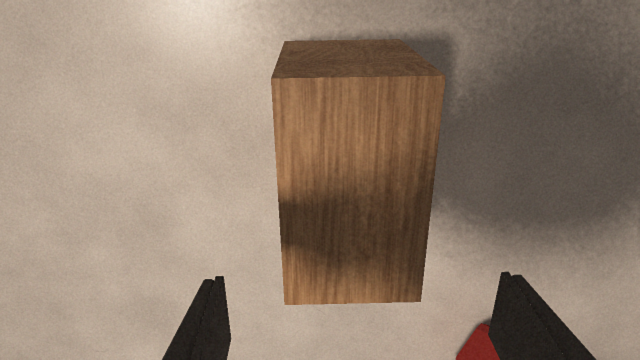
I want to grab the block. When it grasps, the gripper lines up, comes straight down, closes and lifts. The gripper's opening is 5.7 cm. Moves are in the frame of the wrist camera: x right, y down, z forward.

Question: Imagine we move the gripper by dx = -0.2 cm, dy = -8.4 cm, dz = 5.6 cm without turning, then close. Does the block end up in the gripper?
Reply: No.
